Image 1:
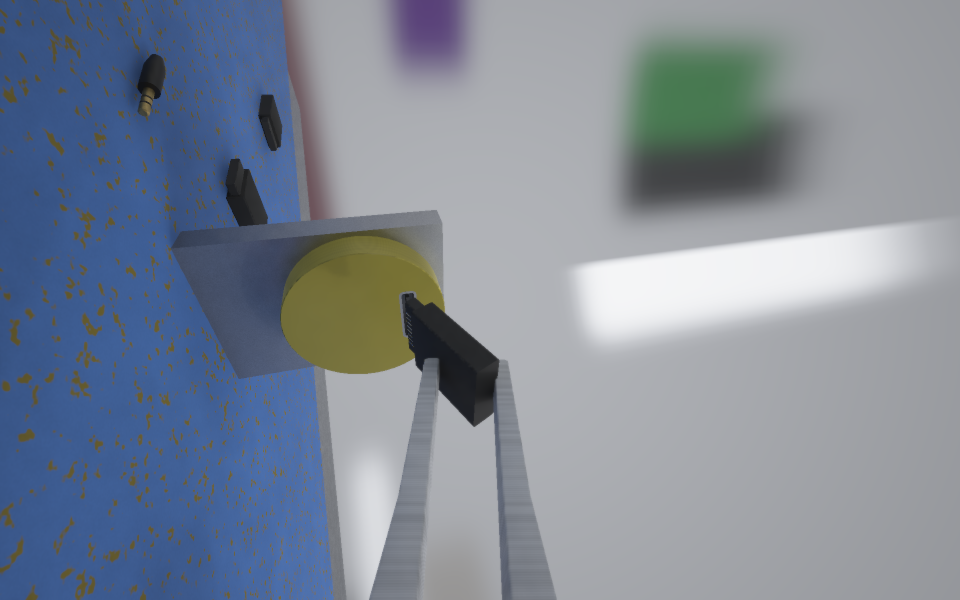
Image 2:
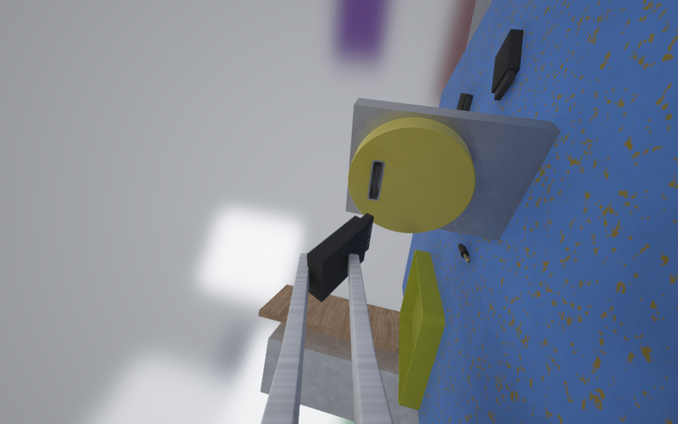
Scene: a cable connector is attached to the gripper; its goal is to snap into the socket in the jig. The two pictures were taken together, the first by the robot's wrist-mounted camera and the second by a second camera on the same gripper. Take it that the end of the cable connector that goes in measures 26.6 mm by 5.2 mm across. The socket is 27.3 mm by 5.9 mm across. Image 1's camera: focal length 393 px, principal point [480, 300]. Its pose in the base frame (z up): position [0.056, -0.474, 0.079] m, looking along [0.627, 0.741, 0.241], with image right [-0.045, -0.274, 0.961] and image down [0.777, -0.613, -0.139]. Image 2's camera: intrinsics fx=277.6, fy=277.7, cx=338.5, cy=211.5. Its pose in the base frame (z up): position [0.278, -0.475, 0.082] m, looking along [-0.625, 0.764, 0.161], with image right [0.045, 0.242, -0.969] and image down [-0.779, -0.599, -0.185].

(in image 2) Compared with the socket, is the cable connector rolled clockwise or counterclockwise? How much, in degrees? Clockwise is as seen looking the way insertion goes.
0°
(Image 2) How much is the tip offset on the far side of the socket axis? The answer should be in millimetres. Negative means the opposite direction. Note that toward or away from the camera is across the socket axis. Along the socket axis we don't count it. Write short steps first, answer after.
Image 2: tip at [367, 231], socket at [375, 181]
Image 1: tip at [412, 324], socket at [409, 315]
Let g be the gap along the axis, d the offset away from image 2's camera, and s the offset to the right in image 2
s ≈ 3.0 mm
In image 2 it looks 29.7 mm out along the axis: 0.53 g + 0.85 d - 0.01 s = 29.7
In image 1 it looks 3.8 mm out along the axis: 0.66 g - 0.74 d - 0.13 s = 3.8
Solving: g = 26.8 mm, d = 18.3 mm
Final answer: 18.3
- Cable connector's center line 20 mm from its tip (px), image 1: [440, 351]
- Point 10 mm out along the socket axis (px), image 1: [412, 328]
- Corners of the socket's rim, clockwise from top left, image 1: [401, 294], [413, 292], [416, 334], [405, 335]
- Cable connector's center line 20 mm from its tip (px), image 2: [347, 249]
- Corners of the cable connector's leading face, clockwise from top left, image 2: [366, 212], [374, 216], [368, 249], [362, 245]
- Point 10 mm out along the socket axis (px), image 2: [373, 189]
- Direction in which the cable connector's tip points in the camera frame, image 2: [0.63, -0.46, 0.63]
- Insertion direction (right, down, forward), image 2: [0.24, -0.60, 0.76]
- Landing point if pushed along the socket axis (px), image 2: [374, 205]
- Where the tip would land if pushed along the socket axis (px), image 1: [403, 285]
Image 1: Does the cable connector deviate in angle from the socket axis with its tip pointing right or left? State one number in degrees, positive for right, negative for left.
-25
